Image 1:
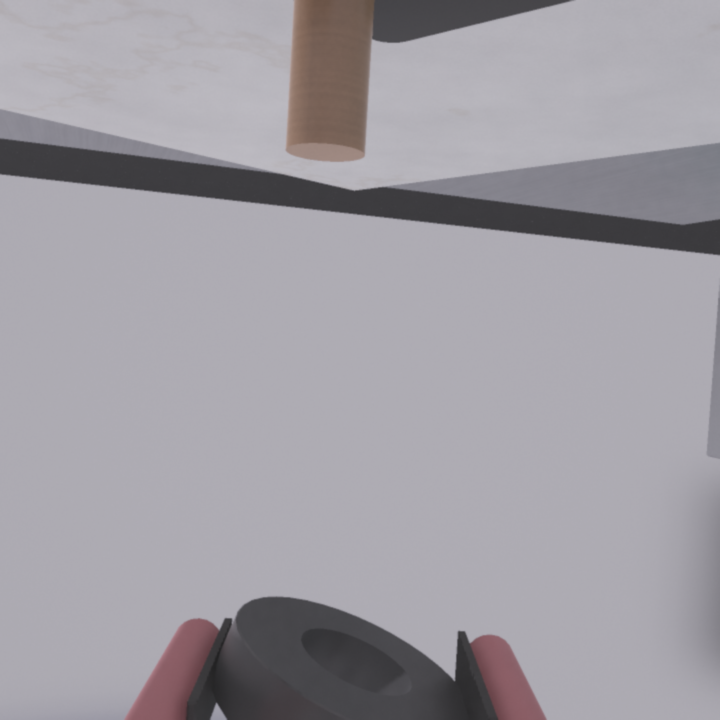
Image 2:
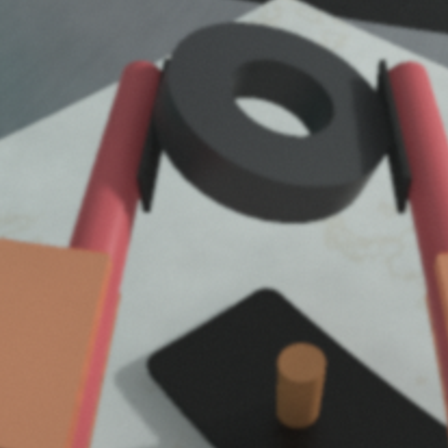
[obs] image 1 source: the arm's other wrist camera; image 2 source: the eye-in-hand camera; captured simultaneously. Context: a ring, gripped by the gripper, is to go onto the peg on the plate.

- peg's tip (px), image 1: [325, 153]
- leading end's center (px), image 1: [356, 660]
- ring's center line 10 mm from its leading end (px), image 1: [336, 707]
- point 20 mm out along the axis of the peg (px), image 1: [318, 264]
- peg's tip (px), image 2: [301, 362]
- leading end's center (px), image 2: [263, 135]
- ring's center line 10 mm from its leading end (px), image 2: [279, 103]
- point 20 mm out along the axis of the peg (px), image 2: [304, 332]
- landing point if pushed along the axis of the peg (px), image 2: [264, 343]
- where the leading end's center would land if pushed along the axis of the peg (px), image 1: [386, 165]
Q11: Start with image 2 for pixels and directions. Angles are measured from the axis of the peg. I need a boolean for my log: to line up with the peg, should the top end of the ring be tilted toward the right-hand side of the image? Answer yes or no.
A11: no
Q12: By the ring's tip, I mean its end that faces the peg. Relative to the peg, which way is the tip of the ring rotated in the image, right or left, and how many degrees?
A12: Left, 20 degrees
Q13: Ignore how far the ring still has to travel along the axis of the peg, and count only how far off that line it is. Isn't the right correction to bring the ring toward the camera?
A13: Yes
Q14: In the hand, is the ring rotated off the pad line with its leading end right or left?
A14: left
